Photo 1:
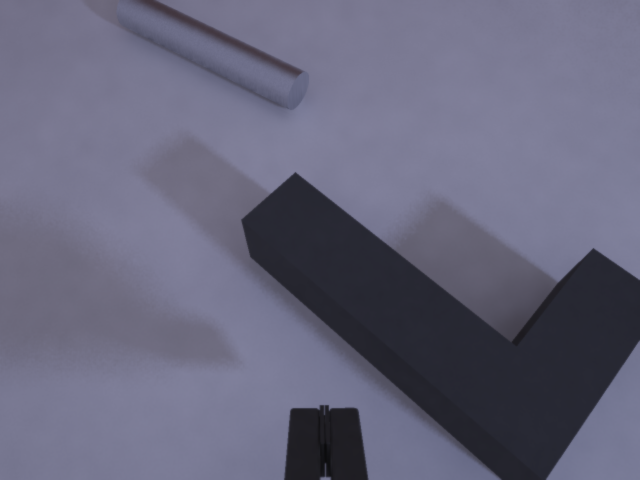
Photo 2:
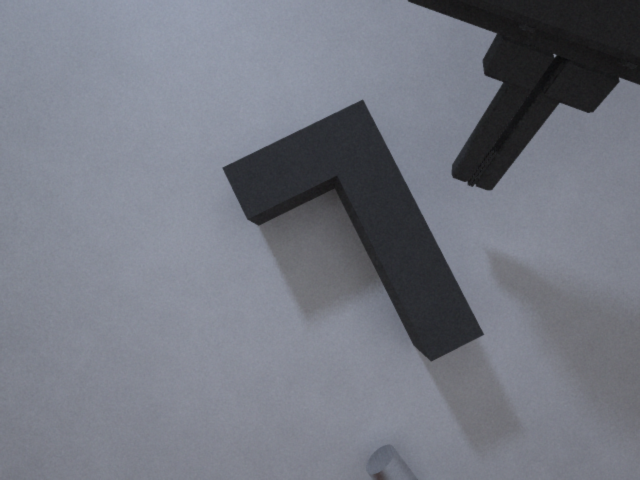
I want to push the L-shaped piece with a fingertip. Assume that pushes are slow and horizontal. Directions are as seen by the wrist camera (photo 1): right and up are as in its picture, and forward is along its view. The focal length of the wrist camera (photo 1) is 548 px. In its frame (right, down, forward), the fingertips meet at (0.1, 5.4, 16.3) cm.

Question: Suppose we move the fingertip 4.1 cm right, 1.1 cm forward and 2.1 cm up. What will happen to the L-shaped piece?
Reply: It slides, and turns counterclockwise by about 20° (seen from above).

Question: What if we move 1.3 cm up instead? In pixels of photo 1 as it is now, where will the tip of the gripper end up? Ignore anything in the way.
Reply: (324, 375)

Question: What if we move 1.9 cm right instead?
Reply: (388, 420)
